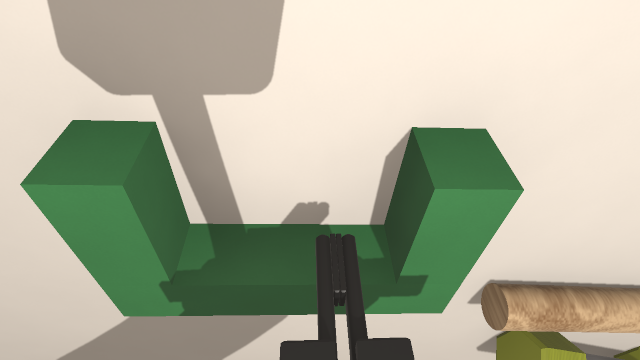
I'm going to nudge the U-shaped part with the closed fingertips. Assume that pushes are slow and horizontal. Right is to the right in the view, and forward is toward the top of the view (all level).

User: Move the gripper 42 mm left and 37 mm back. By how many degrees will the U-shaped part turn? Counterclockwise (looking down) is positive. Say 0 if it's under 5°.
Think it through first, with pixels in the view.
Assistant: The push goes from (334, 241) to (241, 291).
In the view, it goes mostly left.
The center of mass is at (287, 246). Projected to the push's height, it's at (286, 269).
The push's line passes through the center of mass.
Pushing left, through the center of mass, slides it with almost no turn.
Answer: 0

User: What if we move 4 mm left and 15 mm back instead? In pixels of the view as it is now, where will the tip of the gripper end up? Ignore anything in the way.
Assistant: (324, 262)
